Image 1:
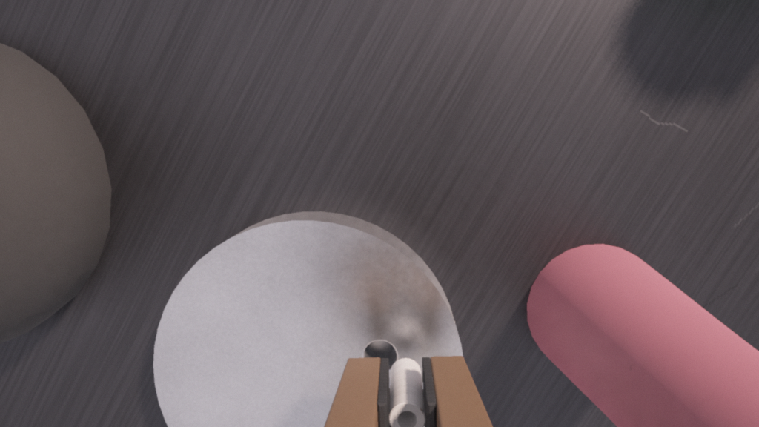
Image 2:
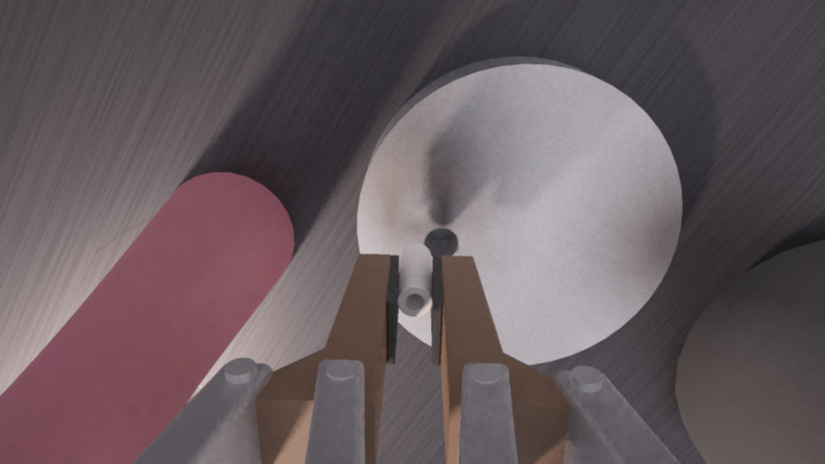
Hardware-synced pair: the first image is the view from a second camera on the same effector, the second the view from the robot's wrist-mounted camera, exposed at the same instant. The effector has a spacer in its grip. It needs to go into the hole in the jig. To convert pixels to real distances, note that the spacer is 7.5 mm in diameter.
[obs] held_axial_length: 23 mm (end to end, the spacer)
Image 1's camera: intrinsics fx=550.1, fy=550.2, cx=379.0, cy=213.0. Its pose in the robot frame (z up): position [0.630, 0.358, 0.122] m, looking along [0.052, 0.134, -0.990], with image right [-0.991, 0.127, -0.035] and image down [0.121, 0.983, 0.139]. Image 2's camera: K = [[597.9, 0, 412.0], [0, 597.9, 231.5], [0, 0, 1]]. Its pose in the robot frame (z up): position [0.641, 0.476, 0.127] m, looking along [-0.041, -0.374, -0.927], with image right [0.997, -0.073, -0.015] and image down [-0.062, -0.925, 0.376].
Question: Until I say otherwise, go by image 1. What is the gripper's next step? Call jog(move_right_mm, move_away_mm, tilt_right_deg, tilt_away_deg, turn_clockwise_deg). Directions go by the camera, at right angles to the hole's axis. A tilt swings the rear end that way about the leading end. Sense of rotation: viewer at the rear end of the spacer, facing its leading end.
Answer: jog(-6.6, 0.0, 0, 0, 0)
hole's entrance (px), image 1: [380, 357]
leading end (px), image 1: [405, 372]
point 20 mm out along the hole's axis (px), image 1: [377, 391]
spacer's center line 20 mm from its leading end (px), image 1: [406, 413]
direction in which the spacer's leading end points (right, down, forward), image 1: [0.03, -0.14, 0.99]
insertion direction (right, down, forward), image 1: [0.03, -0.14, 0.99]
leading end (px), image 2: [415, 257]
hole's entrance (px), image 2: [441, 244]
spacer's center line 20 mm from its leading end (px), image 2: [415, 295]
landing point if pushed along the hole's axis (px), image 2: [416, 242]
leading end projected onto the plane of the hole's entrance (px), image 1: [405, 357]
